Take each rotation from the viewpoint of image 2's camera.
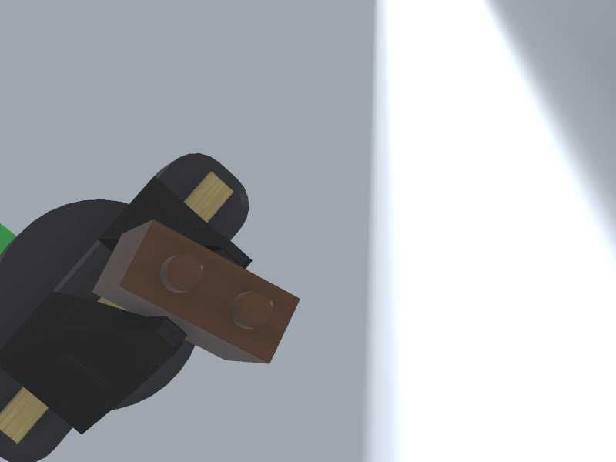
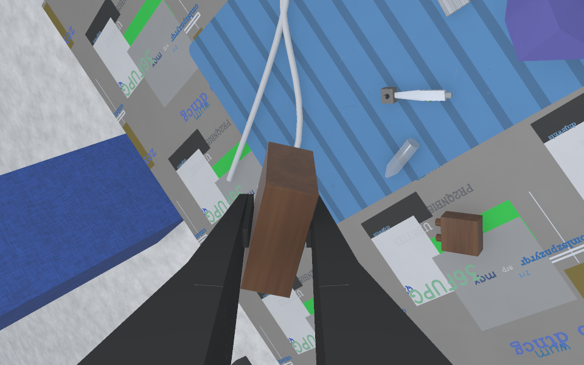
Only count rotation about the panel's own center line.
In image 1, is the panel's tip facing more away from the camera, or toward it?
Toward
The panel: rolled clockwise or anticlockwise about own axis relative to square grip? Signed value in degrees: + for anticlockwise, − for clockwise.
-14
